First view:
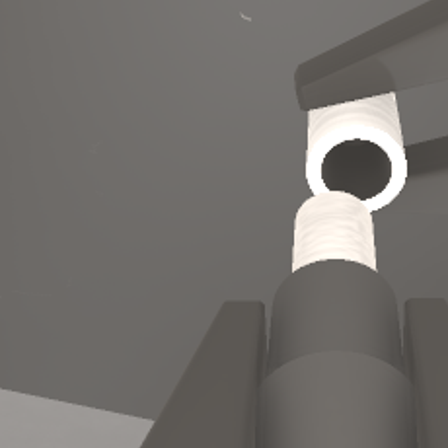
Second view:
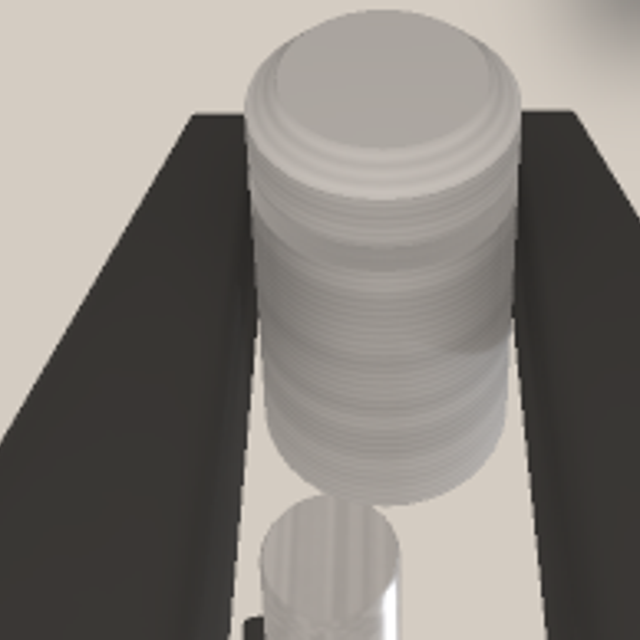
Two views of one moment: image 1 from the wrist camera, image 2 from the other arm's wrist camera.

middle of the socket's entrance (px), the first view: (356, 170)
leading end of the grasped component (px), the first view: (333, 222)
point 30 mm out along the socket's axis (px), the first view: (364, 306)
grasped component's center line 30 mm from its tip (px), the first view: (335, 405)
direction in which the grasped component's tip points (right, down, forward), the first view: [-0.02, -0.44, 0.90]
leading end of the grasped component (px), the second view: (329, 553)
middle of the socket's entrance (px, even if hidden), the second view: (385, 398)
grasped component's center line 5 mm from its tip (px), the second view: (331, 599)
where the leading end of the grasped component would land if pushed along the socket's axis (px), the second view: (322, 363)
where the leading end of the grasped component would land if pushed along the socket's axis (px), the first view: (332, 151)

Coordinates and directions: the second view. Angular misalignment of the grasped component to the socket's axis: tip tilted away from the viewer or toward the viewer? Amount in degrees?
0 deg

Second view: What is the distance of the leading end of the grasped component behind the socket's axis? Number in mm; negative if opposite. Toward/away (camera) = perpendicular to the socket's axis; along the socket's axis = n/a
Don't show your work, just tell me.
3

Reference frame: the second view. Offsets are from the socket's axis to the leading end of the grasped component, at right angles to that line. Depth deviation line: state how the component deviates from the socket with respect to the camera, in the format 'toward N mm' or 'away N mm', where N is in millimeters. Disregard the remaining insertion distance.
away 3 mm

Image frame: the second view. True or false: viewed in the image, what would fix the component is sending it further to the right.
True

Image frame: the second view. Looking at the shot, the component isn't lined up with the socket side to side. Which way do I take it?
Right

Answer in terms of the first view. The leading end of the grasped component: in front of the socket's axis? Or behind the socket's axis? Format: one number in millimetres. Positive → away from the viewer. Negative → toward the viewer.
-3

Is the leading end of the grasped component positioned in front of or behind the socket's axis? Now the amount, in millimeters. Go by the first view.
in front, 3 mm
